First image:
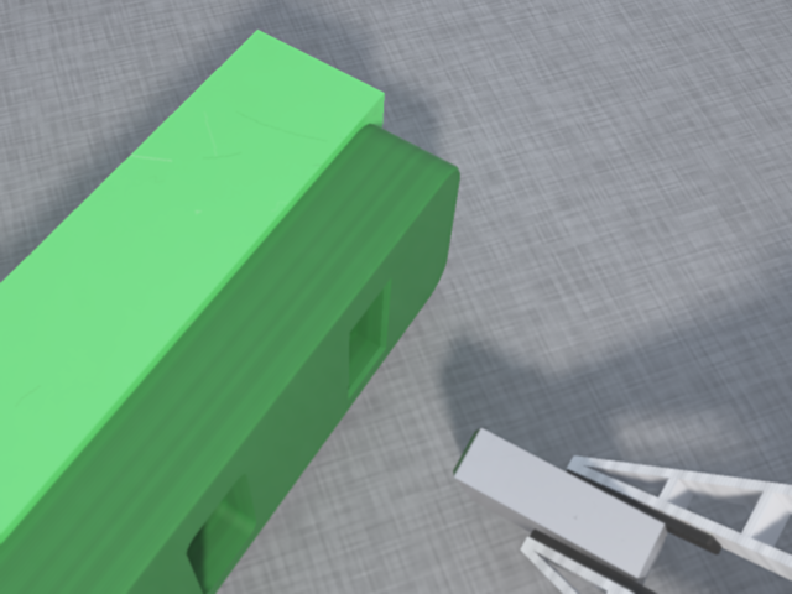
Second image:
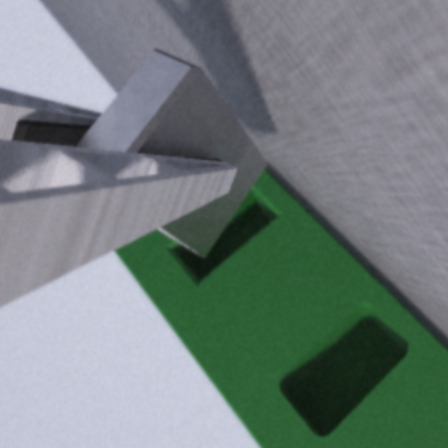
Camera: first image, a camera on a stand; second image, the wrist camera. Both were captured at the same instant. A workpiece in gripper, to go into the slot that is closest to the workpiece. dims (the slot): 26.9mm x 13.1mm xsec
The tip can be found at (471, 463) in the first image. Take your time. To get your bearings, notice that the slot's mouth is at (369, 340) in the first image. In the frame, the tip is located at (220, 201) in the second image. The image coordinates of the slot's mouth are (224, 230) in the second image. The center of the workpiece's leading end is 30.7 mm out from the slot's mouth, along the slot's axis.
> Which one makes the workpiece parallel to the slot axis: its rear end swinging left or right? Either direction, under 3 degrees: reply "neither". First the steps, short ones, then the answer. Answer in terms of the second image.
Tip at (220, 201)
30 mm back along its center line: (154, 135)
If it were straight, that would be at (169, 122)
The difference has a component of 13.3 px left
At about 5.71 px/mm, that's 13.3 / 5.71 = 2.3 mm
Its rear end leans asin(2.3 / 30) = 4° that way, so its tip points right
Answer: Right
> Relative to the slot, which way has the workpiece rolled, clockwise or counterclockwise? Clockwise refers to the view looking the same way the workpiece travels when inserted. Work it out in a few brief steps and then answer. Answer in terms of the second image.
Across its tip, its midline runs from (190, 244) to (248, 160)
Matched to the slot, that would run from (181, 236) to (258, 167)
So it's rolled about 16° counterclockwise
Answer: Counterclockwise
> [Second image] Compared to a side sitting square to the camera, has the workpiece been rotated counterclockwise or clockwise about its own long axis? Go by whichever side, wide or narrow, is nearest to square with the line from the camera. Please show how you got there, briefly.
Across its tip, its midline runs from (190, 244) to (248, 160)
Square to the camera, that would run from (182, 237) to (257, 165)
So it's rolled about 14° counterclockwise
Answer: Counterclockwise
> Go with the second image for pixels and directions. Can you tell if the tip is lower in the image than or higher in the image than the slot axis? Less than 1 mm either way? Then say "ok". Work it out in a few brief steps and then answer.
Tip at (220, 201), slot at (224, 230)
Gap along the axis ≈ 30.7 mm
Pushed straight in, it lands at (254, 252)
Its miss has a component of 23.5 px toward the bottom of the picture
Scale that way ≈ 3.49 px/mm
Offset = 23.5 / 3.49 = 6.7 mm
Answer: Lower
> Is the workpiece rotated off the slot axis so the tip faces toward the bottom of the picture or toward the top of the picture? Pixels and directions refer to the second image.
Up
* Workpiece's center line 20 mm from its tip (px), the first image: (564, 513)
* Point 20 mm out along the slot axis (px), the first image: (453, 389)
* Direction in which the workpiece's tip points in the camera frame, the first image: [-0.84, -0.41, 0.34]
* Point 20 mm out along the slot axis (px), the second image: (200, 197)
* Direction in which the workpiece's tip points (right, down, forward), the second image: [0.16, 0.44, 0.89]
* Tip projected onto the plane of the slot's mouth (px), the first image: (339, 385)
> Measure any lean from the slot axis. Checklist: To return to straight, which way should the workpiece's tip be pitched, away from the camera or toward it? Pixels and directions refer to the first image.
The tip should be pitched 6° toward the camera.
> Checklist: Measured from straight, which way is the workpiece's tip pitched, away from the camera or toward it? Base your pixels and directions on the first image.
The tip is pitched 6° away from the camera.
